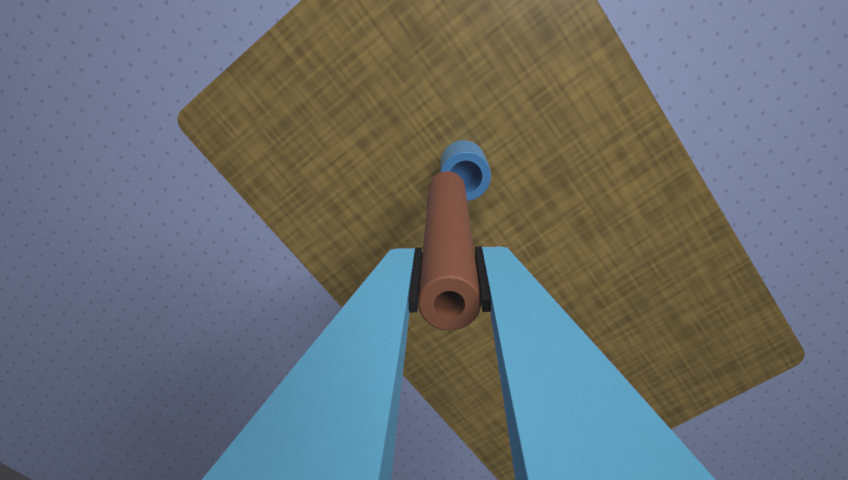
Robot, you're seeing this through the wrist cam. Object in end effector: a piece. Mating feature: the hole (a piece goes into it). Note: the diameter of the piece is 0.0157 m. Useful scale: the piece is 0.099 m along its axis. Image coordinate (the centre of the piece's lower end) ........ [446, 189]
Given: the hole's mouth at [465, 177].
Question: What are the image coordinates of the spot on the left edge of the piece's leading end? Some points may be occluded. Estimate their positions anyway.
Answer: [428, 189]

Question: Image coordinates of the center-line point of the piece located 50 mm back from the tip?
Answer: [447, 232]

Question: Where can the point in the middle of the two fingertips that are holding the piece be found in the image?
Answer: [448, 252]

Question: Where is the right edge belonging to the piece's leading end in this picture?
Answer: [465, 189]

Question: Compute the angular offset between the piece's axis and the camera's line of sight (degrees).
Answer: 17 degrees

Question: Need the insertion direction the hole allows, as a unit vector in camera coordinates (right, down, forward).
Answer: [0.04, -0.36, 0.93]

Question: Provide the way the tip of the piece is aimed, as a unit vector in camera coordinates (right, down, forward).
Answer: [0.05, -0.38, 0.92]

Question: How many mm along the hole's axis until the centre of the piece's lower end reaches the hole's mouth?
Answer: Unclear from nearly end-on: probably 22 to 48 mm. A look from the side would settle it.

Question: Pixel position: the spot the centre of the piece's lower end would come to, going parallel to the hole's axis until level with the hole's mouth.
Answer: [445, 172]

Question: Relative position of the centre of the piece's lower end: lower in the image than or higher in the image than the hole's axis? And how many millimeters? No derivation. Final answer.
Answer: Higher, 2.0 mm

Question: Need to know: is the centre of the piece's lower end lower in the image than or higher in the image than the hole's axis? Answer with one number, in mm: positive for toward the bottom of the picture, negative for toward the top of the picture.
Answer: -2.0

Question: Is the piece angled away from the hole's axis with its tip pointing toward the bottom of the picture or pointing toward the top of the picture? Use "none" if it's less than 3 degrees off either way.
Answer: none

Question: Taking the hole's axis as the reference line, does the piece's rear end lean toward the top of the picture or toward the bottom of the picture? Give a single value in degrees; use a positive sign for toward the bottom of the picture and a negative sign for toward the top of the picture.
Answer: +1

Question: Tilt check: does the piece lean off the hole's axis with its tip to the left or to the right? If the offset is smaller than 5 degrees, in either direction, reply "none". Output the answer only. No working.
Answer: none
